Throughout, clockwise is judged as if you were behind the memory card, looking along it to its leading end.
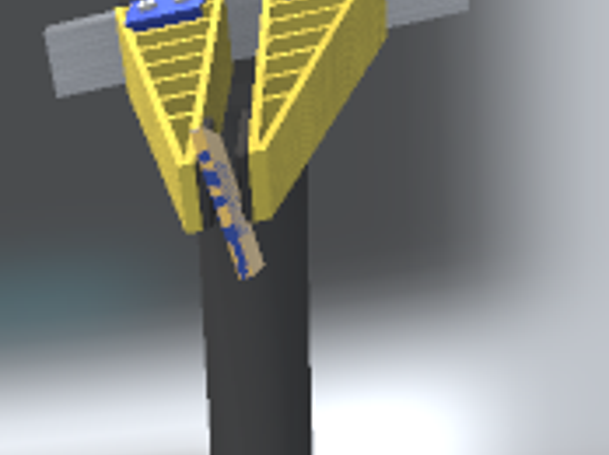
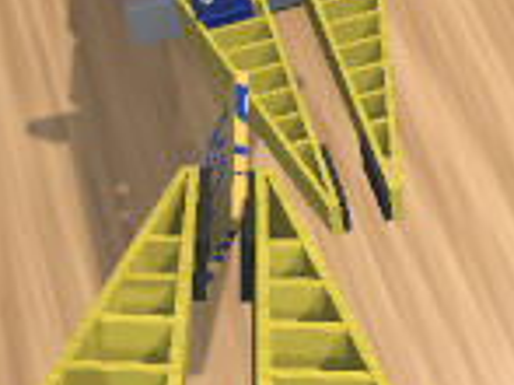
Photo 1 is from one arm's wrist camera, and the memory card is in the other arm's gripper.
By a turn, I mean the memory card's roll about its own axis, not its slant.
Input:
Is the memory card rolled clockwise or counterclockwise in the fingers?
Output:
clockwise
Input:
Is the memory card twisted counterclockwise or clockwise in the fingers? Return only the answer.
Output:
clockwise
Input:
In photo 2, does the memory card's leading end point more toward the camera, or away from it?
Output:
away
